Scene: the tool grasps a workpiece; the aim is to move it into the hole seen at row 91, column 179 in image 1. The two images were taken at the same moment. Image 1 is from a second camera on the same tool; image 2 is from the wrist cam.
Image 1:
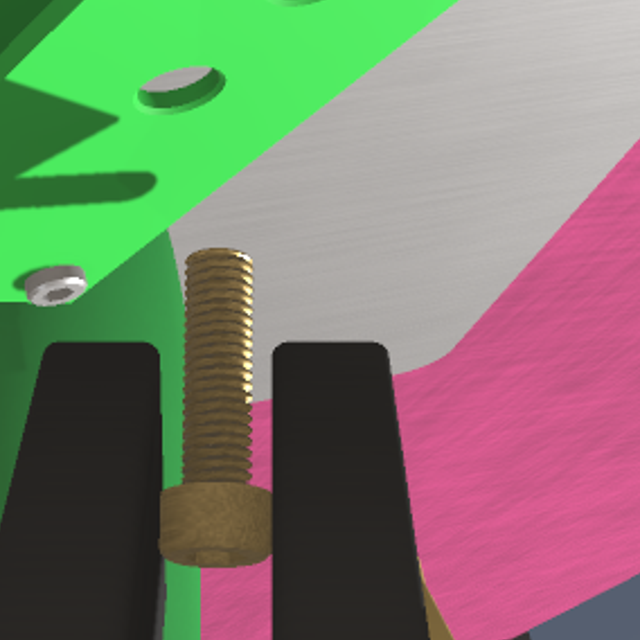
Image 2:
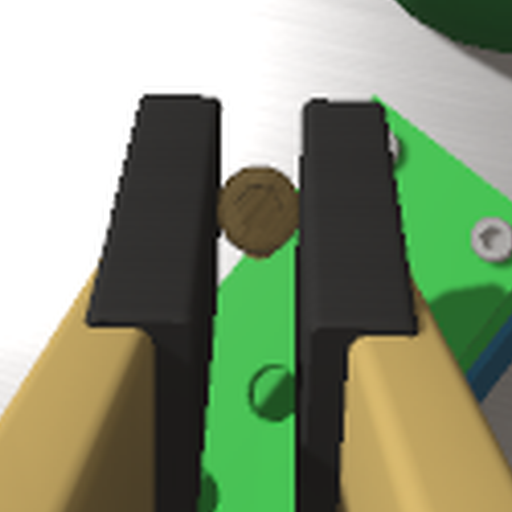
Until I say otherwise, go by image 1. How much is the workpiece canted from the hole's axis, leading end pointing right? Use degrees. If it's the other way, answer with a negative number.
+15
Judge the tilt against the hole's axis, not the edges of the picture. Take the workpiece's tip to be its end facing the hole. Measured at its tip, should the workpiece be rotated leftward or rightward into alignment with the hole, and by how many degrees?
Leftward, 15°
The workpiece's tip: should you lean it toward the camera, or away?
toward
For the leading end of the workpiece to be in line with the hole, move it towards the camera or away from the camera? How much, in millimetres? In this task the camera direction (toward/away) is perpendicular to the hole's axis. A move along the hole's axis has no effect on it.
19.0 mm towards
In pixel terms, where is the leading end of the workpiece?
[219, 259]
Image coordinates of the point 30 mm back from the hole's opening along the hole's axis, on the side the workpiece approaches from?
[284, 455]
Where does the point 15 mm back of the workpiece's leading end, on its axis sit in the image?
[217, 428]
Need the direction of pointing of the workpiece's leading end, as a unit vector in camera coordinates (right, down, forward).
[0.00, -0.90, 0.44]
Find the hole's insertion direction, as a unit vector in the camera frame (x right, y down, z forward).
[-0.26, -0.87, 0.41]
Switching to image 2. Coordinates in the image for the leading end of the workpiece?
[259, 237]
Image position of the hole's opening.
[274, 394]
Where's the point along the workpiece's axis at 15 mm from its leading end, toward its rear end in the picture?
[258, 220]
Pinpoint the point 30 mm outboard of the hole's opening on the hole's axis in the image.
[203, 386]
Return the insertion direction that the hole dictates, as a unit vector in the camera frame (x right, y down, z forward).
[0.25, 0.36, 0.90]
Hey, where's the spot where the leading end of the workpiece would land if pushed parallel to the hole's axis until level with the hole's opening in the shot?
[273, 245]
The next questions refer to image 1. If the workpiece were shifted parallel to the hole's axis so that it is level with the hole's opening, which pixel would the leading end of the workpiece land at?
[198, 186]
